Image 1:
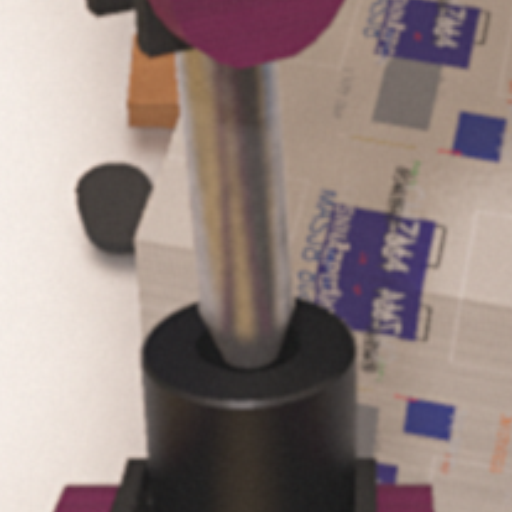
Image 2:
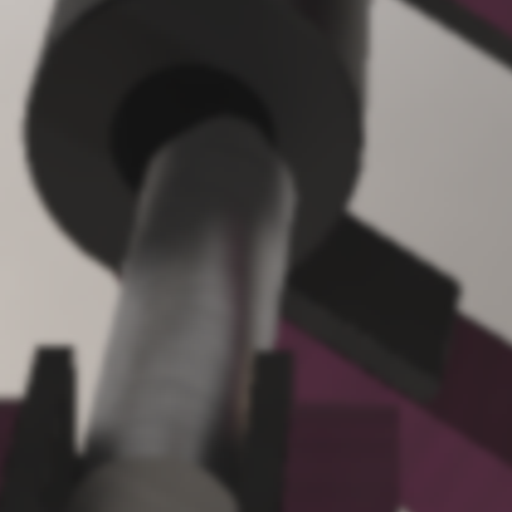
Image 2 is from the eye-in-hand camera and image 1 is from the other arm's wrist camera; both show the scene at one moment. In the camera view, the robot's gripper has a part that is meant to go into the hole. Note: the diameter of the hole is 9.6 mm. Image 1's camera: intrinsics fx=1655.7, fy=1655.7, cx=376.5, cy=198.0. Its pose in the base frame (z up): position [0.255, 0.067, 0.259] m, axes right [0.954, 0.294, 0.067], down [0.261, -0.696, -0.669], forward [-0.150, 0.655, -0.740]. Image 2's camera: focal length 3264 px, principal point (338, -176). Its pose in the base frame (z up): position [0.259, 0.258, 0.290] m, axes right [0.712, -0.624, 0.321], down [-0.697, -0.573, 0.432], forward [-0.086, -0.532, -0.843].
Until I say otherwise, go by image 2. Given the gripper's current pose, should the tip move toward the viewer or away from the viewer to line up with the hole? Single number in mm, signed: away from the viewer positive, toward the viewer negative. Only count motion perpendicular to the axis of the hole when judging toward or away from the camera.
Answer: -0.4

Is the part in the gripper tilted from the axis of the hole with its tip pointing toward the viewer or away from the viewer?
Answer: Toward

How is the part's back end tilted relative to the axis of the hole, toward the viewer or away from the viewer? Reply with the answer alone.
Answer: Away

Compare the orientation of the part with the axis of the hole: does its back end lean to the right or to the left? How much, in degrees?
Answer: Left, 1°

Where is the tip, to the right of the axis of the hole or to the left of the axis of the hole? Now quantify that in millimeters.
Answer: Right, 2.1 mm

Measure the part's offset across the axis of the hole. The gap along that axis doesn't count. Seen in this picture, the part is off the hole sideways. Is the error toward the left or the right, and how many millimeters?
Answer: Toward the right, 2.1 mm
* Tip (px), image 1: (251, 353)
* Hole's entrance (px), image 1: (248, 343)
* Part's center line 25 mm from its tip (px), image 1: (230, 95)
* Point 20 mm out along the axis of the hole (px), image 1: (240, 144)
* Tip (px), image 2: (227, 155)
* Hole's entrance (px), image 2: (192, 141)
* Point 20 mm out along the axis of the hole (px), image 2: (165, 305)
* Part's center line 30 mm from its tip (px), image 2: (173, 431)
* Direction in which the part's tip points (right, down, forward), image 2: [0.06, -0.35, 0.93]
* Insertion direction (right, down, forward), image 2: [0.03, -0.33, 0.94]
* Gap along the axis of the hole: 0.2 mm
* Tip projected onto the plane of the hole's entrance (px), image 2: (227, 153)
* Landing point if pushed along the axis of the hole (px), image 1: (251, 355)
